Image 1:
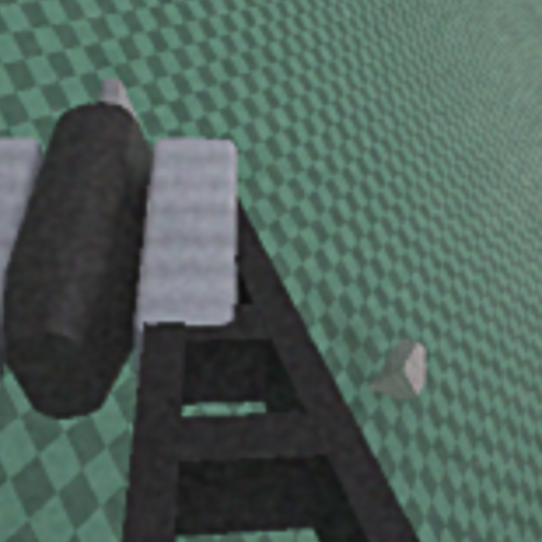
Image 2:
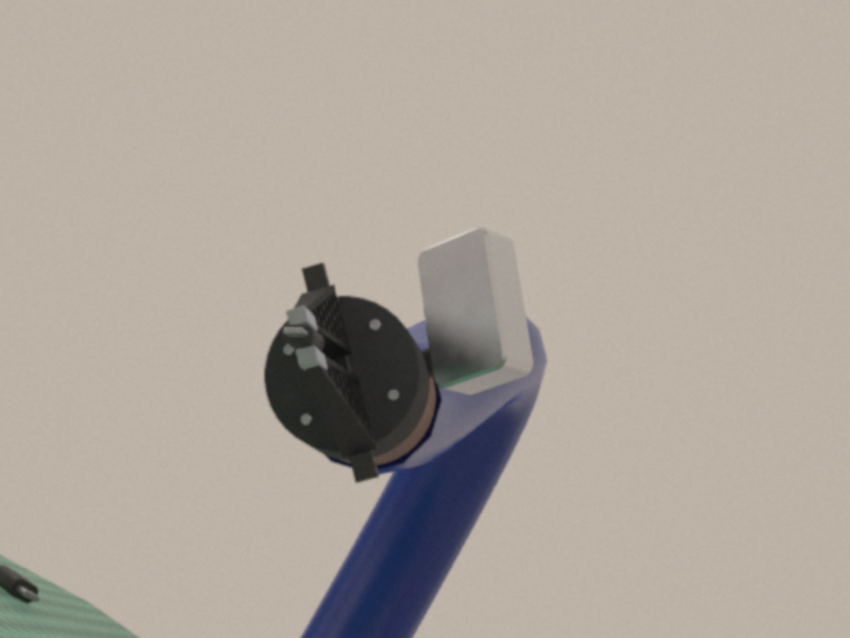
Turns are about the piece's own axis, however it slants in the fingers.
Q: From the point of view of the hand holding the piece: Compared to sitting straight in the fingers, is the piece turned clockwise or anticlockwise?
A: Anticlockwise
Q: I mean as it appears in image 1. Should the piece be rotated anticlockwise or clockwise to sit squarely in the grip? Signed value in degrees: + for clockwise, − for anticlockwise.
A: 18
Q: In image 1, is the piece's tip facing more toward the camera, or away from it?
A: Away
